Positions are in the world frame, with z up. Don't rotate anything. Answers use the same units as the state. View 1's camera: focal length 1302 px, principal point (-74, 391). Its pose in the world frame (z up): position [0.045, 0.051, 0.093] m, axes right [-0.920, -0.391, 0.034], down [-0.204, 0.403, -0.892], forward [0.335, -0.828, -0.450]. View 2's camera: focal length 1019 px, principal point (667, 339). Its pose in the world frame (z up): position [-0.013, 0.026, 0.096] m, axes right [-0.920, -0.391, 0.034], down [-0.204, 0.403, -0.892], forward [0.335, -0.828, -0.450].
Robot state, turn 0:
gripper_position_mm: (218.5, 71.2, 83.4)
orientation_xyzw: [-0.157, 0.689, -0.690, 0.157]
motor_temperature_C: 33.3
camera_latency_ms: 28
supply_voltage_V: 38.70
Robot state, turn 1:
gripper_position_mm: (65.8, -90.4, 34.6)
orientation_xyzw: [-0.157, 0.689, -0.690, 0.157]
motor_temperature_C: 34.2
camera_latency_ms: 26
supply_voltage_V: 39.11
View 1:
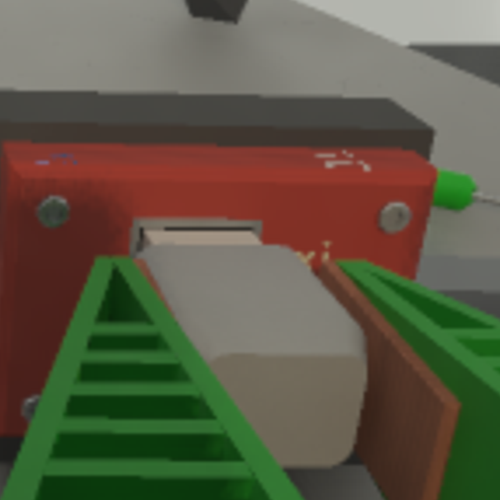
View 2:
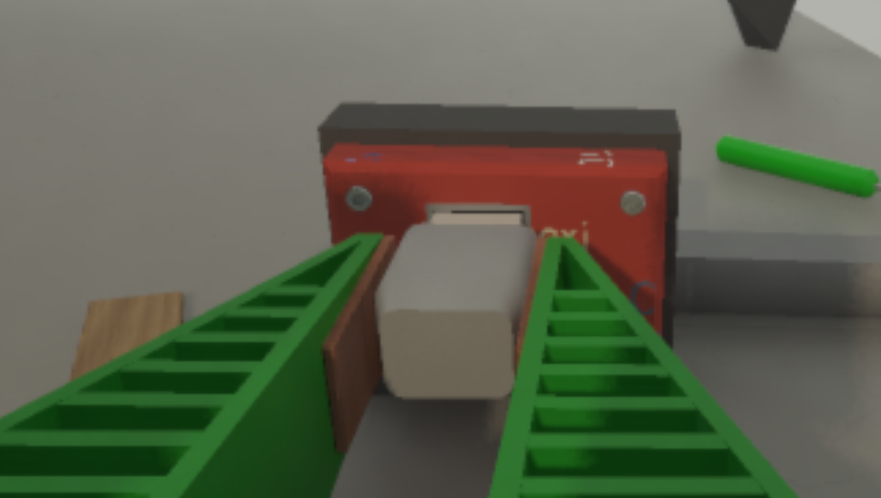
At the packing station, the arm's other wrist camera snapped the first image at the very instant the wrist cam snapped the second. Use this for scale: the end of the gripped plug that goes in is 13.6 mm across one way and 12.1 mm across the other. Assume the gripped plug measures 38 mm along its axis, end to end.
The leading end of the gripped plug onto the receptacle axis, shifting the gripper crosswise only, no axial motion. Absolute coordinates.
(65.8, -90.4, 34.6)
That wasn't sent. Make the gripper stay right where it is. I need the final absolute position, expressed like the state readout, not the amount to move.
(65.8, -90.4, 34.6)
